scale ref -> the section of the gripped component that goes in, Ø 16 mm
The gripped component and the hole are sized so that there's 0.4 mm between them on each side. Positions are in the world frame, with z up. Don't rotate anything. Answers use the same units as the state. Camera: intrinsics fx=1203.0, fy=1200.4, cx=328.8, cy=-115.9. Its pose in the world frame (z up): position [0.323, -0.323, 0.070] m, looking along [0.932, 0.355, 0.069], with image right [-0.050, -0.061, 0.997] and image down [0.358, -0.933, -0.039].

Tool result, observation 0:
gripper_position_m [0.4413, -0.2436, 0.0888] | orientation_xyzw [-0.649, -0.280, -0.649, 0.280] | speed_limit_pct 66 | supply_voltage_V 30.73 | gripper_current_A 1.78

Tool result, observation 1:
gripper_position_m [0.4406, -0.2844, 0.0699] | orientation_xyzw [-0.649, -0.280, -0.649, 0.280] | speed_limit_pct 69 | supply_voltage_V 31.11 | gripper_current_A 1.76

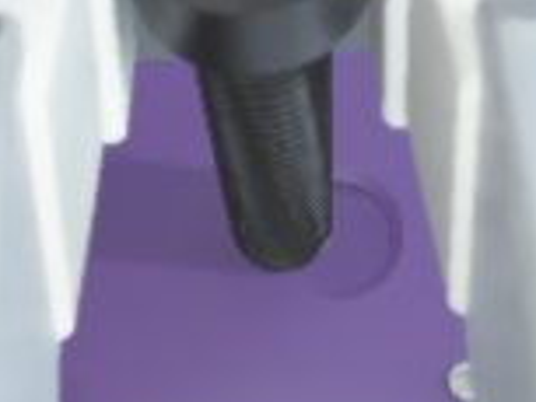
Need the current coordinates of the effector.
[0.4406, -0.2844, 0.0699]
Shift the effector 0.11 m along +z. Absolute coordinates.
[0.4406, -0.2844, 0.1799]
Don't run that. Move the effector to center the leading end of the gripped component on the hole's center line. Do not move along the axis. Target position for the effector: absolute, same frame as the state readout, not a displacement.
[0.4403, -0.2856, 0.0783]
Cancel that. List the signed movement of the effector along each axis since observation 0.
[-0.0007, -0.0408, -0.0189]
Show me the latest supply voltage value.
31.11 V
